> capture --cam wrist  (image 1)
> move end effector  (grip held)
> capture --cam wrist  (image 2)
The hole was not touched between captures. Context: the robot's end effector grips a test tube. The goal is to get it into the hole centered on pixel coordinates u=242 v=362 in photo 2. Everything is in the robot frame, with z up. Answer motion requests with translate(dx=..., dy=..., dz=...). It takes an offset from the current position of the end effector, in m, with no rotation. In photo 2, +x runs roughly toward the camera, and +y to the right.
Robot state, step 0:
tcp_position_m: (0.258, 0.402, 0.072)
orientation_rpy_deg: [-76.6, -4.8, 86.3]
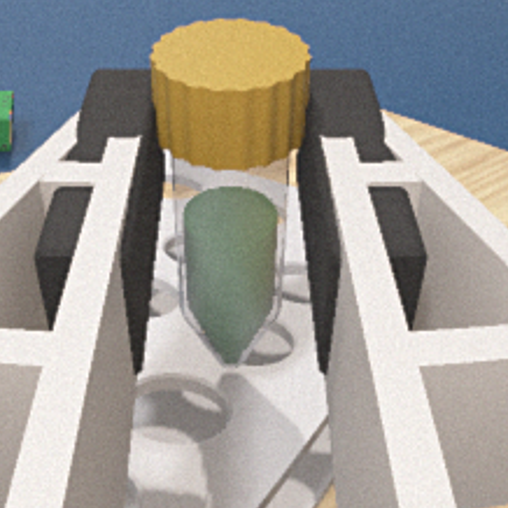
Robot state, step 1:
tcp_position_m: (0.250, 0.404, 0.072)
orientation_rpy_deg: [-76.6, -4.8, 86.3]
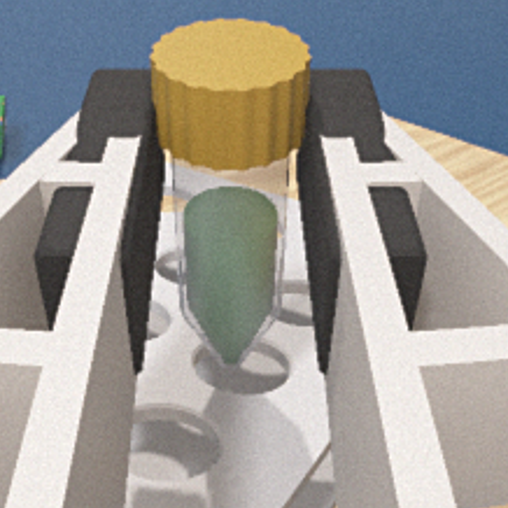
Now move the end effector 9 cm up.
translate(dx=0.000, dy=0.000, dz=0.090)

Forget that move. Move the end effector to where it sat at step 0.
translate(dx=0.008, dy=-0.002, dz=0.000)
